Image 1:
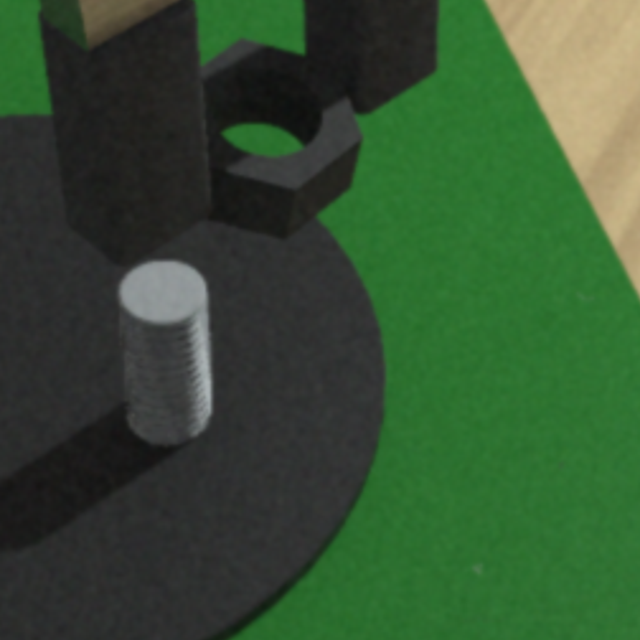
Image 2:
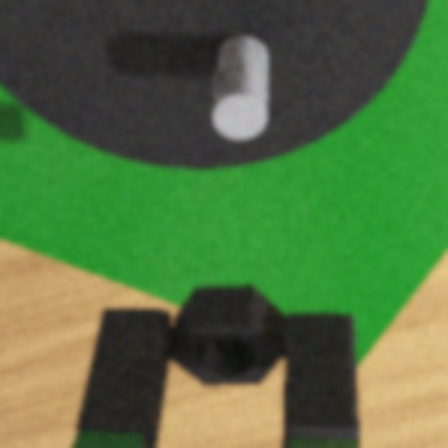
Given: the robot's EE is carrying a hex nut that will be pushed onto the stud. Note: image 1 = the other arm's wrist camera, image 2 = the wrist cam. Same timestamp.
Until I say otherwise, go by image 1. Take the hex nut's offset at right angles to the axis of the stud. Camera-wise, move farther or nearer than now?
Farther

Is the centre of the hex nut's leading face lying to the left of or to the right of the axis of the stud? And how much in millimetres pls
right, 8.2 mm

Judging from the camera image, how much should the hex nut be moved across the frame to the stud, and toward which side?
8.2 mm toward the left

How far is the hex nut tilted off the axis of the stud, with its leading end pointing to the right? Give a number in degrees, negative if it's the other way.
-6

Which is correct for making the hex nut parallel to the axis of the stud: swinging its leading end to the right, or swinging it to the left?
right

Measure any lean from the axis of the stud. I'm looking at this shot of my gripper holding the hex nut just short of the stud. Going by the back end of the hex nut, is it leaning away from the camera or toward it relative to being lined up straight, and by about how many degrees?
Toward the camera, 9°
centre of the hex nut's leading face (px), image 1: (258, 166)
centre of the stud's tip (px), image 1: (162, 290)
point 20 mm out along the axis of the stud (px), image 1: (152, 127)
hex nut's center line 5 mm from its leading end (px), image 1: (265, 126)
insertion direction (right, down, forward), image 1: [-0.07, 0.72, 0.69]
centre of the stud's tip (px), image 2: (239, 118)
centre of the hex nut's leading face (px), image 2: (229, 314)
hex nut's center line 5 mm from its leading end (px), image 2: (227, 345)
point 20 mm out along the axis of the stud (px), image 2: (233, 202)
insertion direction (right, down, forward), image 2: [0.02, -0.56, 0.83]
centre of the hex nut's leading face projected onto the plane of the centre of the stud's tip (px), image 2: (236, 195)
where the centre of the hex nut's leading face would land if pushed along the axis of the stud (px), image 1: (261, 382)
